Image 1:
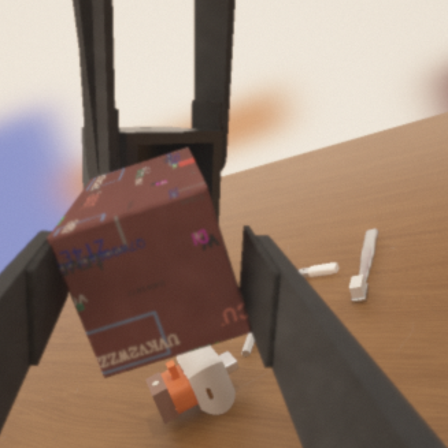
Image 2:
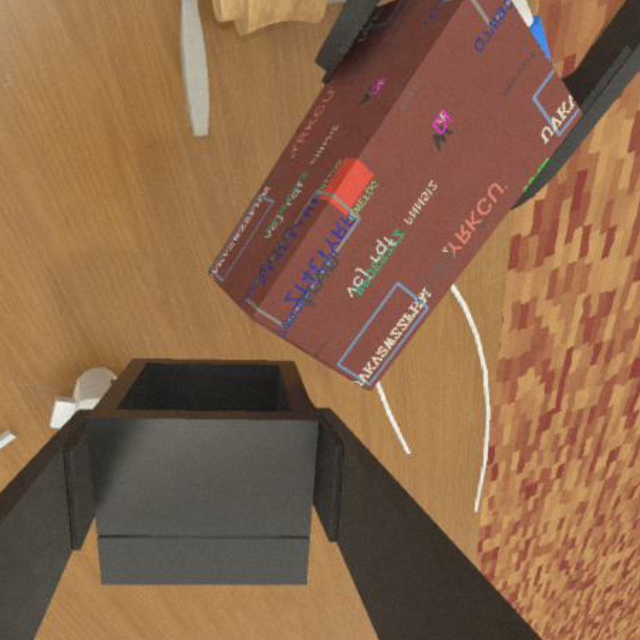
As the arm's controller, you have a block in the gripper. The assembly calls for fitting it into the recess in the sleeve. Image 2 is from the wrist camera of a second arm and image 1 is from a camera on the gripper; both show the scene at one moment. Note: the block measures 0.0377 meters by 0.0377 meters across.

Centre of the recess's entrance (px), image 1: (176,189)
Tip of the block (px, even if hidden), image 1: (155,209)
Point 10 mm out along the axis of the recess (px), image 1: (190,192)
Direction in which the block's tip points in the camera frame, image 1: [-0.04, -0.23, 0.97]
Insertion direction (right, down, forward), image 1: [-0.57, -0.17, 0.80]
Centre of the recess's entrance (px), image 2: (209,383)
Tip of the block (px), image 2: (284,330)
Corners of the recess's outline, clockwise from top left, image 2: (146,362), (279,364), (292,411), (115,409)
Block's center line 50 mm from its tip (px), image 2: (407,151)
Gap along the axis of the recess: 13.2 mm
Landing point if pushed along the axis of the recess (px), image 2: (282,379)
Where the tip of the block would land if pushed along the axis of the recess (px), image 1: (138,203)
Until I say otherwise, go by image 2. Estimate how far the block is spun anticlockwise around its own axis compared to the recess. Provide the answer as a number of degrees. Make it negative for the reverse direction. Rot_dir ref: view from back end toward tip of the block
20
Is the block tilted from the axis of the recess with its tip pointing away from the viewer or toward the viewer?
Toward
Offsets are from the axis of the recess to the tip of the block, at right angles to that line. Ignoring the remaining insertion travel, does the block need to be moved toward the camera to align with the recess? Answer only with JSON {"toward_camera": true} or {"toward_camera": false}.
{"toward_camera": true}
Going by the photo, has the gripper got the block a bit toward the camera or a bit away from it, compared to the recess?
A bit away from the camera, 4.7 mm.
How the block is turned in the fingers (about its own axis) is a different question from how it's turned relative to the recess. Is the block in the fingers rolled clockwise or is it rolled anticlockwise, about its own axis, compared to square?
Anticlockwise
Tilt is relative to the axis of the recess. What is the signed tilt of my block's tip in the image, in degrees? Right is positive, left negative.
-33°
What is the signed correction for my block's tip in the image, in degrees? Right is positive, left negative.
33°
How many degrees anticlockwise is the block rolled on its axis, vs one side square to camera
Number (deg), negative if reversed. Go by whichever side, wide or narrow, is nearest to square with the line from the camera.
30
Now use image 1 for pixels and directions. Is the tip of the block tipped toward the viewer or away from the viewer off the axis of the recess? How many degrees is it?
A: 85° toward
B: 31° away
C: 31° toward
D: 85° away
B
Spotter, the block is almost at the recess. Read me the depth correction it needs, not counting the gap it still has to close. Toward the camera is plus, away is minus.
-16.4 mm
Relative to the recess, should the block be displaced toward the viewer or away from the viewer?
Away from the viewer
